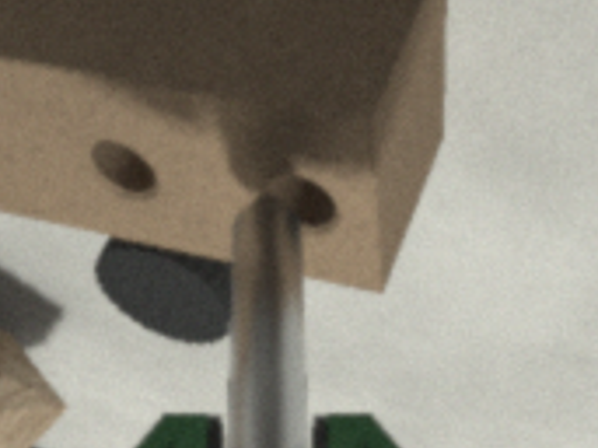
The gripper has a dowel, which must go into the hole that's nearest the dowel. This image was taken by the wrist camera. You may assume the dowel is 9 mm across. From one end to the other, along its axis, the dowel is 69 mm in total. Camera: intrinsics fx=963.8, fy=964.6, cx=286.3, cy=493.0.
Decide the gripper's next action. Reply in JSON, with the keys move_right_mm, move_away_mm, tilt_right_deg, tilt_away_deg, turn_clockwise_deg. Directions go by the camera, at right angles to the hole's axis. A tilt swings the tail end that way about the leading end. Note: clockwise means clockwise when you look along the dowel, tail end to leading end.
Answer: {"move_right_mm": 4.0, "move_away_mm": 1.0, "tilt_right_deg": -15, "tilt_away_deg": 20, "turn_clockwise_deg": 0}

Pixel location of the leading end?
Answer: (267, 204)

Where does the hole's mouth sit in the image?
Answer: (298, 206)

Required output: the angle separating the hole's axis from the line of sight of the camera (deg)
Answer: 53 degrees

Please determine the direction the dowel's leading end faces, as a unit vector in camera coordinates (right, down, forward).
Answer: [-0.01, -0.80, 0.60]

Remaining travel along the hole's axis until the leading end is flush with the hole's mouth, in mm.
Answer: 2.8 mm

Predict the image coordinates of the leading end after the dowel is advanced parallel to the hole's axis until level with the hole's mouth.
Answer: (274, 188)
